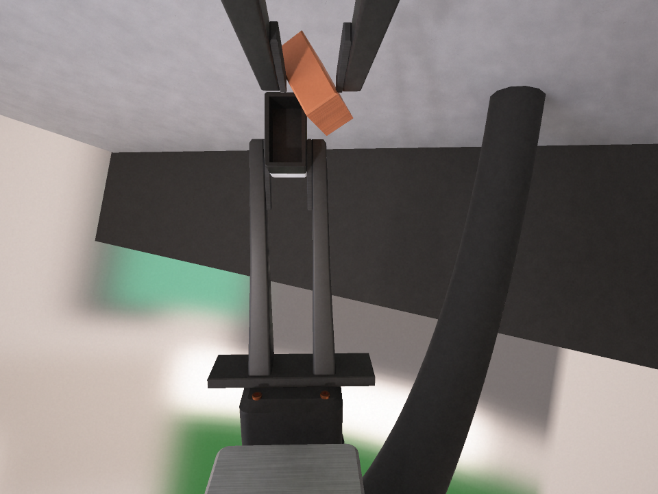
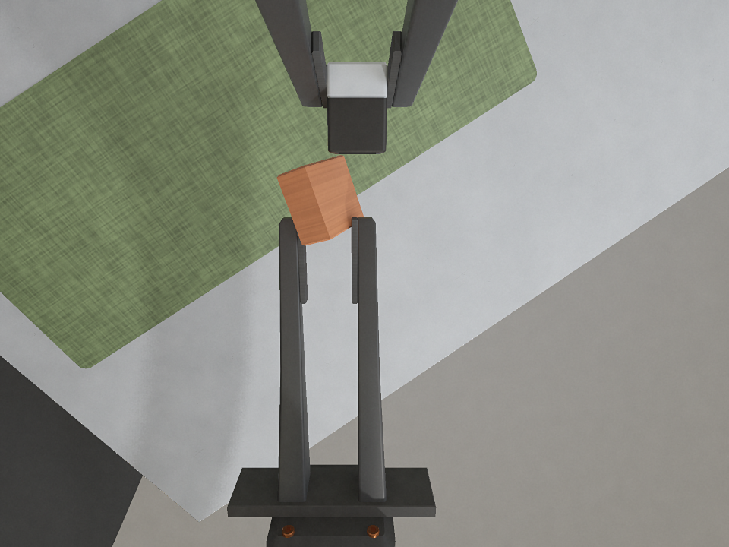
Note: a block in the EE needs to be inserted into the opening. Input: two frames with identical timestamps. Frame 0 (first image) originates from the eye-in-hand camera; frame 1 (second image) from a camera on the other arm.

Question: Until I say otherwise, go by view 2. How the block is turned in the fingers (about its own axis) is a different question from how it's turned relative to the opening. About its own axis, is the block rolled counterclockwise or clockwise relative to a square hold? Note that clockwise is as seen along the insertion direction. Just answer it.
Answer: counterclockwise

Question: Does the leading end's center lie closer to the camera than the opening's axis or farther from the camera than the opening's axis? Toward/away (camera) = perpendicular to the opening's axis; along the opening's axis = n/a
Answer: farther

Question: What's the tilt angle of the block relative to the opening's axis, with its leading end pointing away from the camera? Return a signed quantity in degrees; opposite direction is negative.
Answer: 1.3

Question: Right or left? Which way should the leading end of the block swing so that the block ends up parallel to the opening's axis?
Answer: right

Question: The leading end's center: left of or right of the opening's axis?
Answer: left

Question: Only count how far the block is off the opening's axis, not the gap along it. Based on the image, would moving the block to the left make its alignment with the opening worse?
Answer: Yes

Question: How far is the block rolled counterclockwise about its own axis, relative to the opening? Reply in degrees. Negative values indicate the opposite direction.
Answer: 28.5

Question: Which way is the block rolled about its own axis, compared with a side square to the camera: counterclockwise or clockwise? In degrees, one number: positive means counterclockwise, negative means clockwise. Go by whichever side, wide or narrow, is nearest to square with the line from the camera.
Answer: 34.6
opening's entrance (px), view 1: (285, 129)
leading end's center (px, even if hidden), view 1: (325, 100)
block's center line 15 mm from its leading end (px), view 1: (313, 85)
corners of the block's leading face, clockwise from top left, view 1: (299, 83), (322, 67), (351, 118), (327, 134)
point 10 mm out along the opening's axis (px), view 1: (283, 121)
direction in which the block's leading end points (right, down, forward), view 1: [0.29, -0.02, 0.96]
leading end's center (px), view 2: (311, 164)
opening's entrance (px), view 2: (357, 153)
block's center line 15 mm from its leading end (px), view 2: (325, 204)
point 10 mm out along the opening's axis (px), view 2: (357, 184)
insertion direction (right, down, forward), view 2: [0.00, -0.96, -0.27]
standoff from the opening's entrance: 3.5 mm
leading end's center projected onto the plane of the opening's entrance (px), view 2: (311, 153)
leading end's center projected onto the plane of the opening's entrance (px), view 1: (324, 103)
